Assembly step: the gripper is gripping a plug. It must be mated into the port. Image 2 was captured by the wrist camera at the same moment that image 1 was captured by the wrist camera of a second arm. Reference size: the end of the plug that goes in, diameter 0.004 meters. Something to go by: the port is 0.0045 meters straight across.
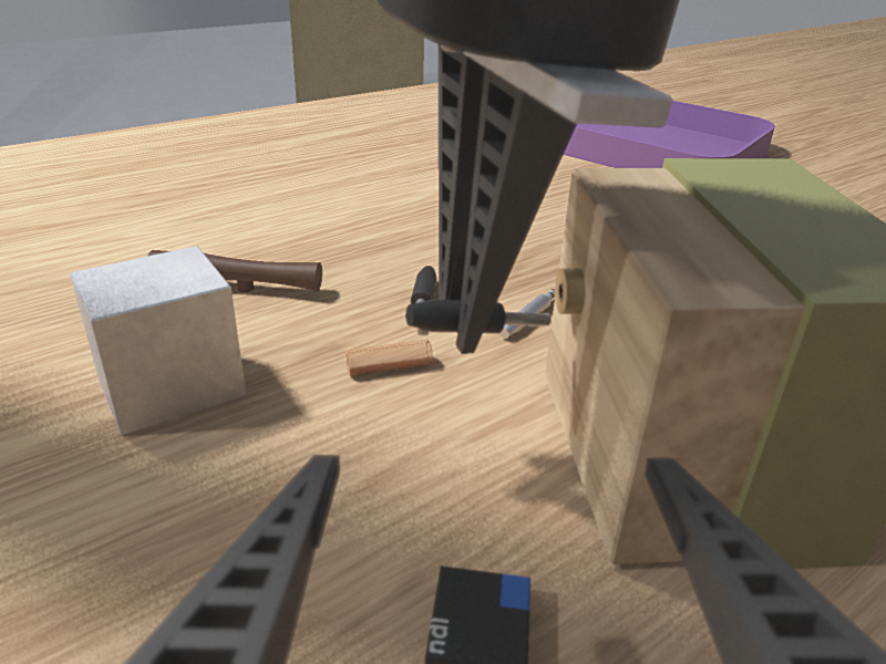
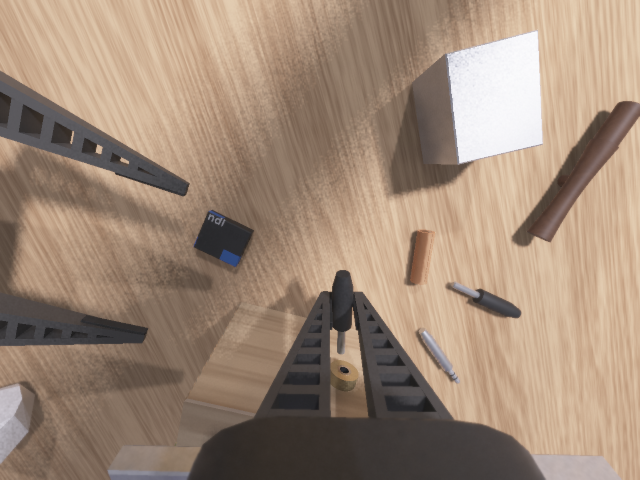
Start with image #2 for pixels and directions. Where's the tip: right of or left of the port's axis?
Left
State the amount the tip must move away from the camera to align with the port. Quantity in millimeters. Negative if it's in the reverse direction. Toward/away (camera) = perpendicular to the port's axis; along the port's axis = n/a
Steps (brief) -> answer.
Image #2: tip at (340, 352), port at (344, 370)
Image #1: tip at (549, 319), port at (560, 291)
Let g be the gap along the axis, d the offset away from image #2's camera, and s the offset to the right in image #2
s ≈ -4.2 mm
In image #2 it looks 7.1 mm out along the axis: 0.82 g + 0.58 d + 0.01 s = 7.1
In image #1 it looks 8.8 mm across the axis (down is positive): 0.72 d - 0.7 s = 8.8
Solving: g = 3.0 mm, d = 8.1 mm
Answer: -8.1
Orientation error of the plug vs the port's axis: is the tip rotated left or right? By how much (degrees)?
11° right
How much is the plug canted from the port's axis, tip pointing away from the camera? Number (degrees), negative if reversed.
16
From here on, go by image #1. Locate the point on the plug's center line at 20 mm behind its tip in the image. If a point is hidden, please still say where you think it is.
(492, 317)
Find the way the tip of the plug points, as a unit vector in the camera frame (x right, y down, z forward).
[0.91, 0.02, 0.41]
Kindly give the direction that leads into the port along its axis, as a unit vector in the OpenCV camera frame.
[1.00, -0.02, 0.09]
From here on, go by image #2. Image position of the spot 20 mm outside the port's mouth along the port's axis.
(356, 333)
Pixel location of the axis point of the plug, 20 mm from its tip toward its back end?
(341, 321)
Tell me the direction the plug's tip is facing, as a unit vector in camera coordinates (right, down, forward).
[0.01, 0.89, 0.45]
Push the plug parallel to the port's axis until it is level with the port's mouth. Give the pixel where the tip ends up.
(339, 357)
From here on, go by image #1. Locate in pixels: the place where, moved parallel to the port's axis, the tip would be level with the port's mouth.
(558, 319)
